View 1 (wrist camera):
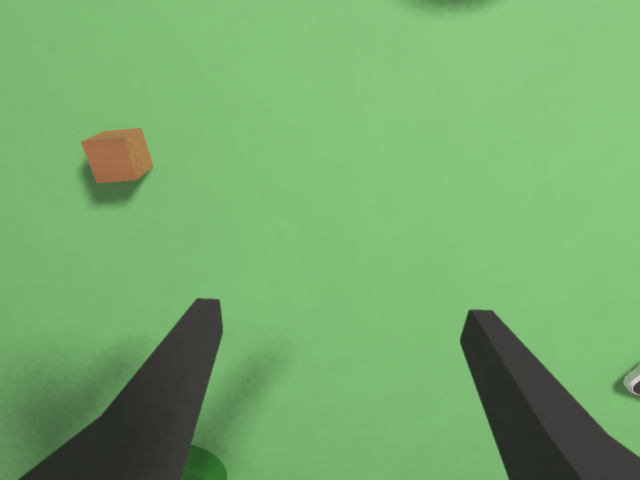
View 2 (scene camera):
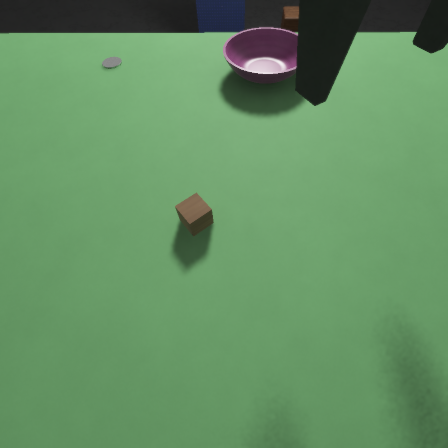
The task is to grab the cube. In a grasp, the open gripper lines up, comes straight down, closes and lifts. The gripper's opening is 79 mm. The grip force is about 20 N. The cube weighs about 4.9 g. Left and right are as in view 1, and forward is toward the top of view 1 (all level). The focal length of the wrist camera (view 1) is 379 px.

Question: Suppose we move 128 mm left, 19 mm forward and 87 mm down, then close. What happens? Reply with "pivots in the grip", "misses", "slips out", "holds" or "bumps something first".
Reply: holds
